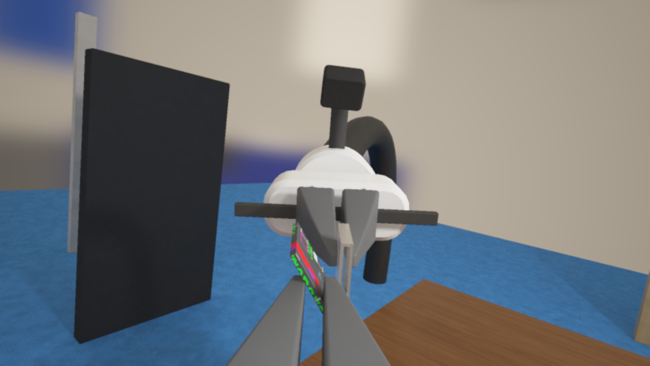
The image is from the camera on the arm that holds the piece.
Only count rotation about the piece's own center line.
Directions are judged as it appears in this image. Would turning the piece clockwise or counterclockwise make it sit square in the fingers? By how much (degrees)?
30 deg clockwise

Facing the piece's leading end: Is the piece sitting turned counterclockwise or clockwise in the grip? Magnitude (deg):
30 deg clockwise
